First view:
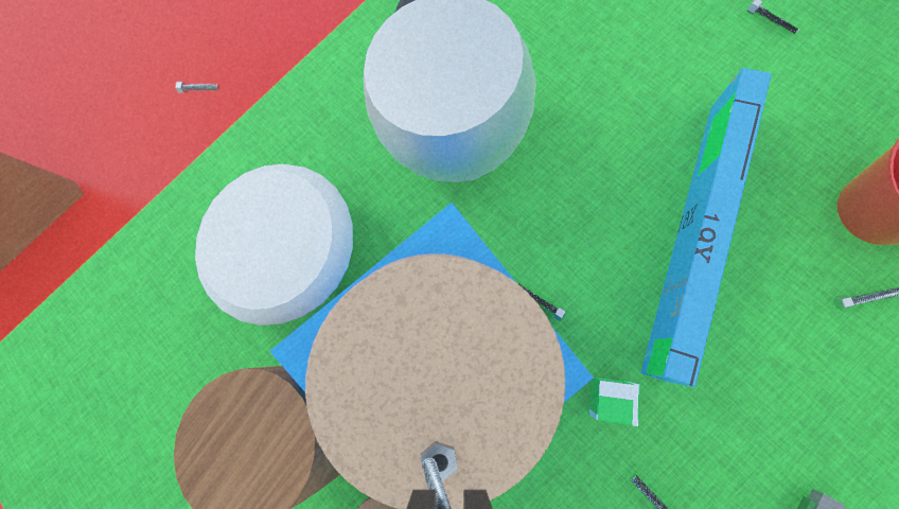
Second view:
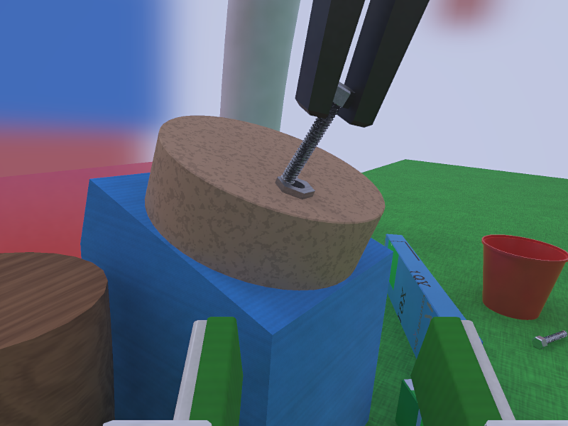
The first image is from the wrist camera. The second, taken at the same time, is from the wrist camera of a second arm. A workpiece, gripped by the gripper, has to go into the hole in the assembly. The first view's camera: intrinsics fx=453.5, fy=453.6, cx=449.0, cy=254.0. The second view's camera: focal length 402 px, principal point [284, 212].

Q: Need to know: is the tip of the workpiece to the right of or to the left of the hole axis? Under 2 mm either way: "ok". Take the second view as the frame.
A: Left
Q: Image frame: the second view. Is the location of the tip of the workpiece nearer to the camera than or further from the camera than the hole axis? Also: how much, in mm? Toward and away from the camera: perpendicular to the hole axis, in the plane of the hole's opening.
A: Nearer, 1.3 mm
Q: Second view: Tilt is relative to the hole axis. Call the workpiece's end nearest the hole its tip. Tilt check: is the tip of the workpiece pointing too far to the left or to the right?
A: left
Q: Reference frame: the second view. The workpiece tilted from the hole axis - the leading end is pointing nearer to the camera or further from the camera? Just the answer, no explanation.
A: Further
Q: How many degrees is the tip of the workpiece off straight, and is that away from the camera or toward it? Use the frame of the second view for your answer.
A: 2°, away from the camera
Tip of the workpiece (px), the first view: [428, 464]
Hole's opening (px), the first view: [439, 462]
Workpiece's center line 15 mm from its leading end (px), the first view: [437, 492]
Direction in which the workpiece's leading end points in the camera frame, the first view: [-0.22, -0.13, 0.97]
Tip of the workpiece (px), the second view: [287, 180]
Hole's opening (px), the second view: [296, 183]
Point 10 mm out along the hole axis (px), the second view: [306, 156]
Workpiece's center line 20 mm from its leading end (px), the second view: [318, 128]
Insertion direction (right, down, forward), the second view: [-0.33, 0.85, 0.41]
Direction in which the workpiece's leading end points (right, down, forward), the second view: [-0.49, 0.76, 0.43]
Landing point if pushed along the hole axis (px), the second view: [286, 181]
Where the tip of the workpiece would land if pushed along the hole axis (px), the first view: [428, 463]
